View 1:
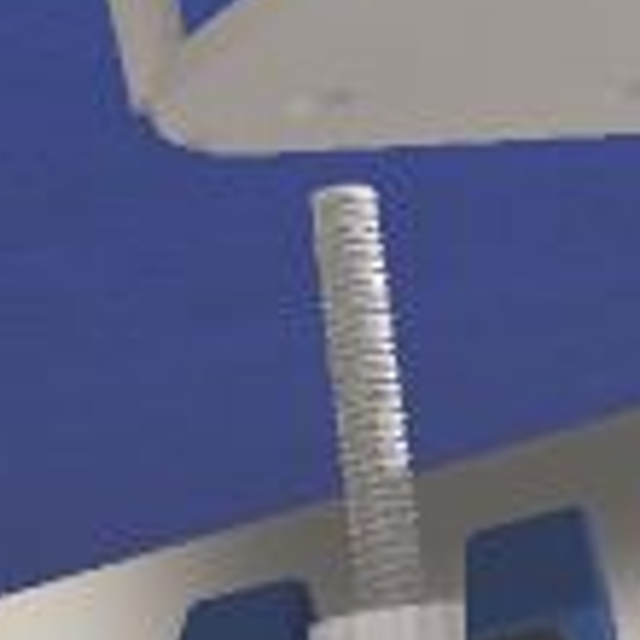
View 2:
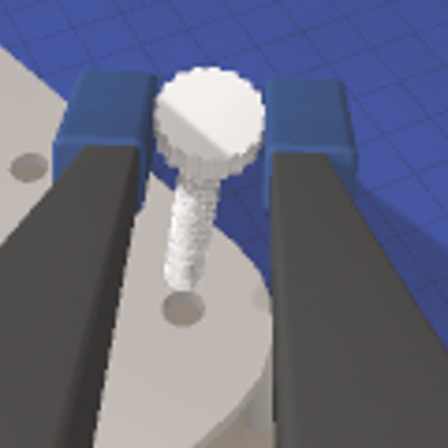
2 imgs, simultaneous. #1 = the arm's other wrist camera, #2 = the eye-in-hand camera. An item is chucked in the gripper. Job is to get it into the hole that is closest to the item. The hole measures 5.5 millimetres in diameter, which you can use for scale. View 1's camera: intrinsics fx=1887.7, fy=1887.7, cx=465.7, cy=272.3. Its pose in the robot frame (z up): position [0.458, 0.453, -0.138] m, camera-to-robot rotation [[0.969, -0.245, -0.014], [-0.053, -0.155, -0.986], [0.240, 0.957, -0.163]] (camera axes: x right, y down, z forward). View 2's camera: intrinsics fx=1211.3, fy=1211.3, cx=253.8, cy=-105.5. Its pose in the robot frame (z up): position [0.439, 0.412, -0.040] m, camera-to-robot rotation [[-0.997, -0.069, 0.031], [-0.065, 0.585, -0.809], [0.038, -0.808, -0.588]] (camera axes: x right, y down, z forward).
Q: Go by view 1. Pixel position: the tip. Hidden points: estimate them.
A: [342, 195]
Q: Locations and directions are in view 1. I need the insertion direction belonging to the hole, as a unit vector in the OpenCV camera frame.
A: [-0.24, -0.96, 0.16]
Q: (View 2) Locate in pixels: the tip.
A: [183, 273]
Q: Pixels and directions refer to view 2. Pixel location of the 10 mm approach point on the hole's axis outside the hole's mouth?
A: [183, 259]
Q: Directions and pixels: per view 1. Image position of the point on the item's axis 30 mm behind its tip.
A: [392, 598]
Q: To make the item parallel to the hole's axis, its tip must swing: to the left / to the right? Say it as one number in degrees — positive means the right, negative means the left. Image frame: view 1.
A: -6
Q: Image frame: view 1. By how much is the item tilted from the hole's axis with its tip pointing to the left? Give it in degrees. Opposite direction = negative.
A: -6
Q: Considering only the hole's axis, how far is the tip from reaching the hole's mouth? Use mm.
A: 7.3 mm
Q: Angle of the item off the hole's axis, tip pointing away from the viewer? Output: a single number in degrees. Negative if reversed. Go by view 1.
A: 8
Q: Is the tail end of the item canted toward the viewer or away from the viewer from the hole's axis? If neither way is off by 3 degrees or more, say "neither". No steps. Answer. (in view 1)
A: toward
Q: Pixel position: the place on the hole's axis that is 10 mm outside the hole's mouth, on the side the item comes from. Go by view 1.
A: [350, 230]
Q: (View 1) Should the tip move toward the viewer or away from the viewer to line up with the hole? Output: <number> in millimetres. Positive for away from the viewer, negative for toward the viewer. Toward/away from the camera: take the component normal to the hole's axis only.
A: 0.1
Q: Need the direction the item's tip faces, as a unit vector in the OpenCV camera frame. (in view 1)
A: [-0.14, -0.94, 0.30]
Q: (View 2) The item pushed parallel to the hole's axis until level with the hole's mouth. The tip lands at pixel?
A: [183, 308]
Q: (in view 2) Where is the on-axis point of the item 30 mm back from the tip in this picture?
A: [206, 139]
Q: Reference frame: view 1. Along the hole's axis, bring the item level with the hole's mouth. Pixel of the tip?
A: [319, 102]
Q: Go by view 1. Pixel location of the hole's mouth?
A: [320, 102]
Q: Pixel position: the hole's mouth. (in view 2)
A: [183, 308]
